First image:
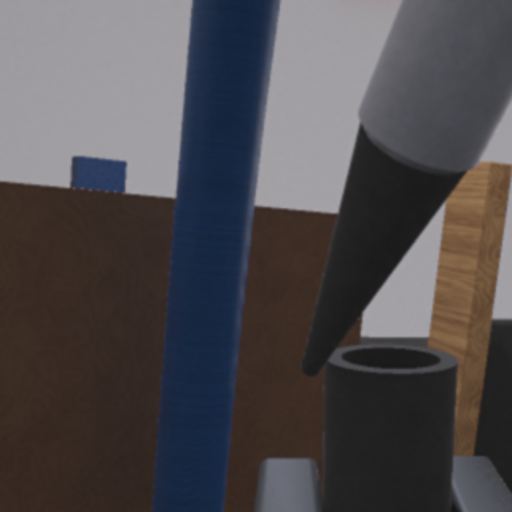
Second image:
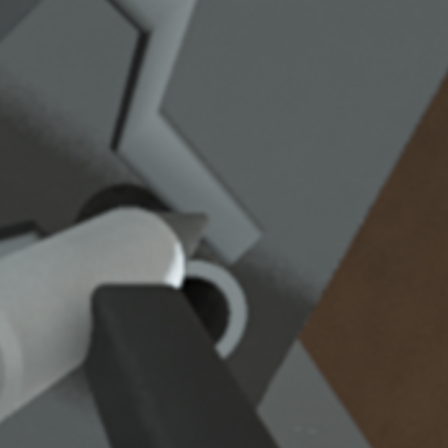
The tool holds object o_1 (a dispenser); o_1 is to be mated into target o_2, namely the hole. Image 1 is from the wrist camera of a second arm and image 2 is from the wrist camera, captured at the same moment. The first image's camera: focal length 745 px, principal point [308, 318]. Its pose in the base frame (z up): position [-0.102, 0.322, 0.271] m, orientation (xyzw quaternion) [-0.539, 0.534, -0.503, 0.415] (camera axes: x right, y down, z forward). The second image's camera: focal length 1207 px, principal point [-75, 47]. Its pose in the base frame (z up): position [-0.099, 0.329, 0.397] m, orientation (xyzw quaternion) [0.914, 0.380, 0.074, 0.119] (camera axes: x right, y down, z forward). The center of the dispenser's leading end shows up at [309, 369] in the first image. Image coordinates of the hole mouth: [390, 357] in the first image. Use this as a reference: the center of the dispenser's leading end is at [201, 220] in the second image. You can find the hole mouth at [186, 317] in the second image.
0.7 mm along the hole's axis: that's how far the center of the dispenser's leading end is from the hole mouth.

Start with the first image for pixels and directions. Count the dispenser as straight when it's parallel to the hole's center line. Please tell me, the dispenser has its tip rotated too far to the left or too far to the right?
Too far to the left.

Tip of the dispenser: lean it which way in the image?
Right

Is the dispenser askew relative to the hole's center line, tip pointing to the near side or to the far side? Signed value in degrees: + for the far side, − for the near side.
29

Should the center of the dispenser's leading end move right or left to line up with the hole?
right

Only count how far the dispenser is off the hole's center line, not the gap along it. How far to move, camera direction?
10.6 mm away from the camera.
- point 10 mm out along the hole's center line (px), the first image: [393, 276]
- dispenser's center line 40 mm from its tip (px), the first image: [476, 13]
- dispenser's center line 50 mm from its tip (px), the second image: [64, 298]
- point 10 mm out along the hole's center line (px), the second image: [211, 351]
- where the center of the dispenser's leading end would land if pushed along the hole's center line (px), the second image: [200, 218]
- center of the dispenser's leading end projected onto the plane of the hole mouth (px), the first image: [309, 376]
